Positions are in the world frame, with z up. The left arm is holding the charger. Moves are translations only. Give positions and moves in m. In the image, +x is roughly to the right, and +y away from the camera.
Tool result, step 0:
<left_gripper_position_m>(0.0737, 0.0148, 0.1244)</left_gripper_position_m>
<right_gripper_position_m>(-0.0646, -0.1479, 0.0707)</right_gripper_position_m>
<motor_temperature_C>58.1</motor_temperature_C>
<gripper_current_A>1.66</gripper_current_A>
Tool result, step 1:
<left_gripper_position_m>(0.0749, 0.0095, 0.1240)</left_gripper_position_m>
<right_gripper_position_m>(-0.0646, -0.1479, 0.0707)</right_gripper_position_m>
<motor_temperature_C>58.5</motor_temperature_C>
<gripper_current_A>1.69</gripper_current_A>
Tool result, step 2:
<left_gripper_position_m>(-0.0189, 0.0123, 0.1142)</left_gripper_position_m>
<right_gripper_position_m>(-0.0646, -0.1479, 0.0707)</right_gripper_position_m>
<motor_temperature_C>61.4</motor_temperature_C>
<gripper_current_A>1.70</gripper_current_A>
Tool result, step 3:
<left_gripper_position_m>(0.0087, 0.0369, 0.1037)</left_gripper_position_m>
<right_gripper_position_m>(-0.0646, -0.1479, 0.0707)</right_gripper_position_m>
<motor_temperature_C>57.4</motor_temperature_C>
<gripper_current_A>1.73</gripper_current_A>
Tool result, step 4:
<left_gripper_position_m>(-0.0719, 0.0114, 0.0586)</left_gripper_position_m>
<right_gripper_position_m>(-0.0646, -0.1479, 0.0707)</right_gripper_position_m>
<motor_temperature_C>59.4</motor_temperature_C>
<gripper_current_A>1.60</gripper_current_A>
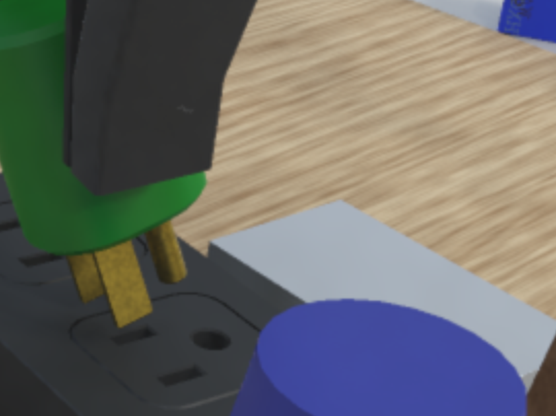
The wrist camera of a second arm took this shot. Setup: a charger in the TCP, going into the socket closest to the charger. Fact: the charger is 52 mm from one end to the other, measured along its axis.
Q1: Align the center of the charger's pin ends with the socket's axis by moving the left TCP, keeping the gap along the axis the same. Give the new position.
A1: (-0.0652, 0.0048, 0.0586)
